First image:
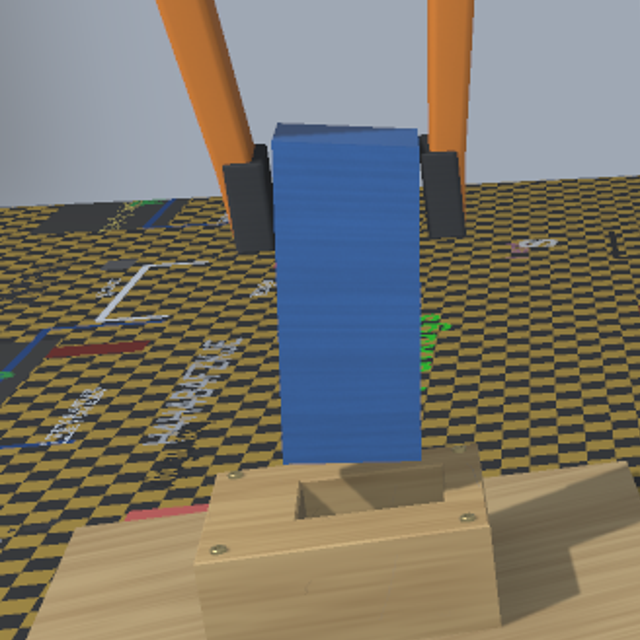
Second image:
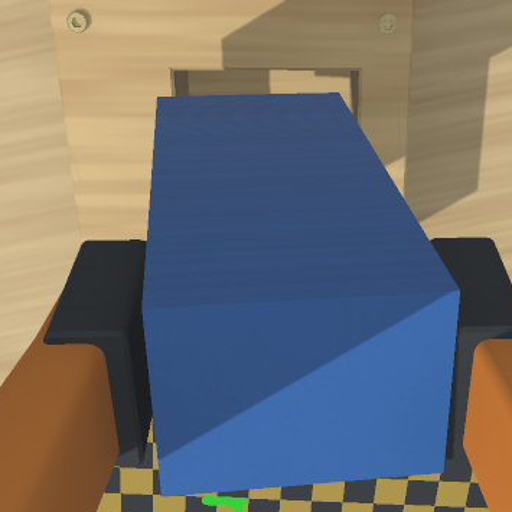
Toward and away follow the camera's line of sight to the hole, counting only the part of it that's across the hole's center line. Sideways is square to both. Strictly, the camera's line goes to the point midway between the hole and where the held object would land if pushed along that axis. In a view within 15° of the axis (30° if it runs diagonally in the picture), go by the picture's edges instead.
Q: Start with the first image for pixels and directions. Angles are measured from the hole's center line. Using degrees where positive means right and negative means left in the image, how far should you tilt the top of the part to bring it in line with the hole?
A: -6°
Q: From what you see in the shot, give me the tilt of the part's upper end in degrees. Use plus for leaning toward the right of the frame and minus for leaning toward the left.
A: 6°
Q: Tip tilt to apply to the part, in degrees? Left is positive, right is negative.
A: -6°
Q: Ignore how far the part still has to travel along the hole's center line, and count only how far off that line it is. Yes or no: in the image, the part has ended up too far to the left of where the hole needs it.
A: Yes
